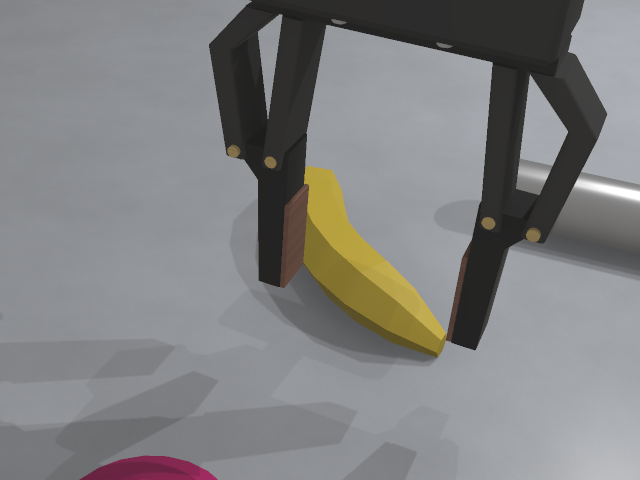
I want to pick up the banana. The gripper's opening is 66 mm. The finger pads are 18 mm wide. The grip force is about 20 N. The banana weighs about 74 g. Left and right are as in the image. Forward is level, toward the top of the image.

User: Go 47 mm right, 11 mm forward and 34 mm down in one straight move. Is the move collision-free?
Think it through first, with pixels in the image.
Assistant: Path of the gripper's tip: [371, 301] to [472, 356]
Height above the table: 41 mm to 7 mm
After 40 mm, a finger hits the banana at [373, 302].
Answer: No.
